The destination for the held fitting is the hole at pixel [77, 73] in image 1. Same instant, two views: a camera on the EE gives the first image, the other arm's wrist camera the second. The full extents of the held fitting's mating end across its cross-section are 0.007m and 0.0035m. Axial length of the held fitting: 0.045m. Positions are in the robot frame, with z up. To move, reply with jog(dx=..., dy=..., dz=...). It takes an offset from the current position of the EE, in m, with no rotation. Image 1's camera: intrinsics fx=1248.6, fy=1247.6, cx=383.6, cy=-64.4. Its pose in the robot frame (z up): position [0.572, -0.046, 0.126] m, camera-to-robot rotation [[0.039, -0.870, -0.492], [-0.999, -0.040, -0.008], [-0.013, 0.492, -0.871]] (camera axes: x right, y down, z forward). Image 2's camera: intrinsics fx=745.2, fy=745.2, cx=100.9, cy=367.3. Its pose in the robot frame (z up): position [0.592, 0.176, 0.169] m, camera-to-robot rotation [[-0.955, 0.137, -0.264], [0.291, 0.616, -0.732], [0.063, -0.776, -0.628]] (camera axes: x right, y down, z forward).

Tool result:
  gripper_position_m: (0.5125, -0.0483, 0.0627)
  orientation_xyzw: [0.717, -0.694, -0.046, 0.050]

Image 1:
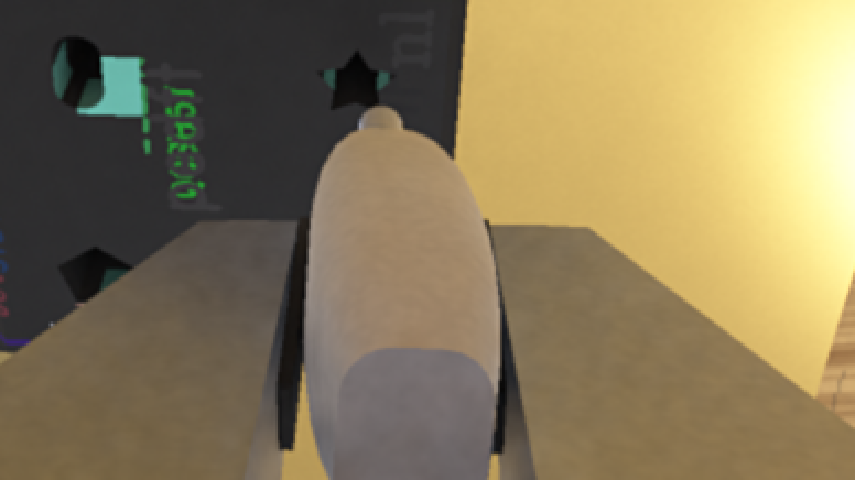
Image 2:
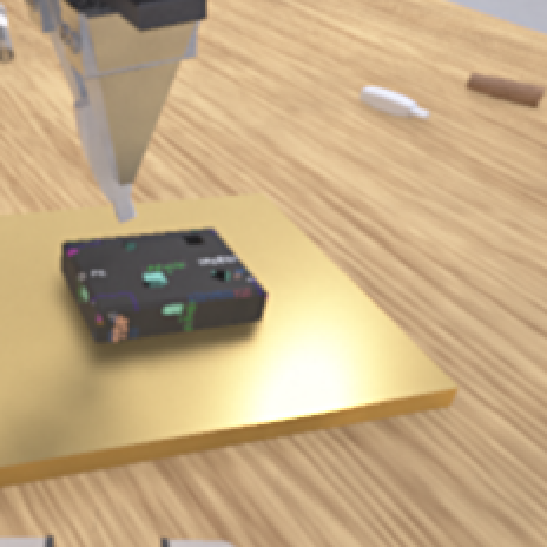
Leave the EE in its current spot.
jog(dx=0.0000, dy=0.0000, dz=0.0000)
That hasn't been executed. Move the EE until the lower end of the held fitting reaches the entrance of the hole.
jog(dx=-0.0013, dy=0.0271, dz=-0.0103)
